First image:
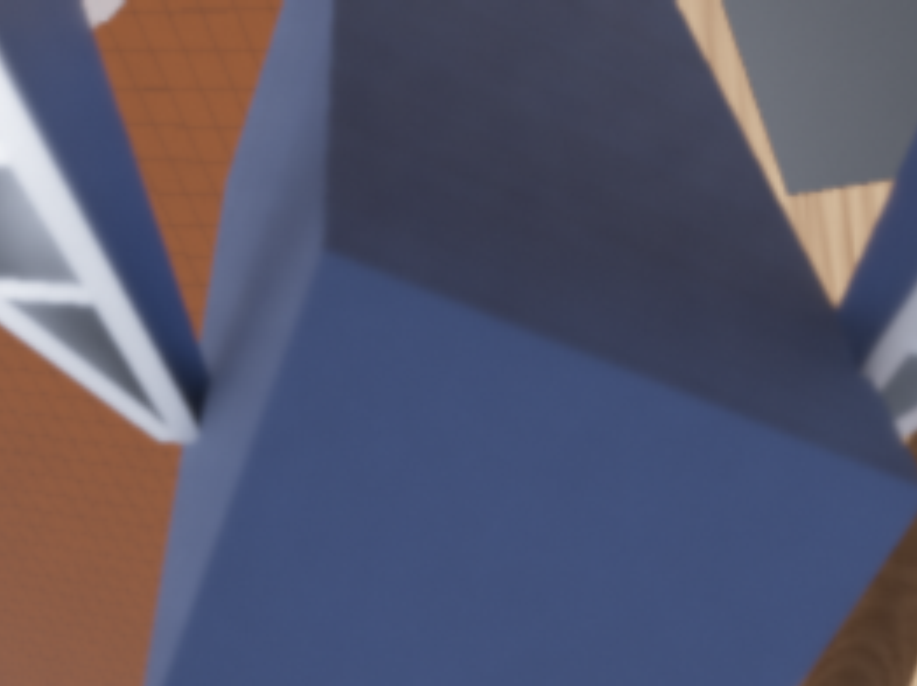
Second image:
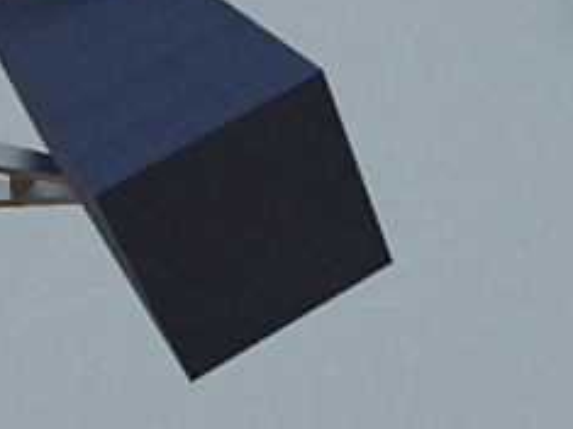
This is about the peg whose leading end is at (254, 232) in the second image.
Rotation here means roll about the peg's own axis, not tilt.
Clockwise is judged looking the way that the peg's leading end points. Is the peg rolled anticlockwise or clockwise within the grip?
clockwise

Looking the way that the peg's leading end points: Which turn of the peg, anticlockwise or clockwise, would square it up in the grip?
anticlockwise

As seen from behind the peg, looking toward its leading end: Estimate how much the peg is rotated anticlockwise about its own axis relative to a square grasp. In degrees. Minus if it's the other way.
-21.0
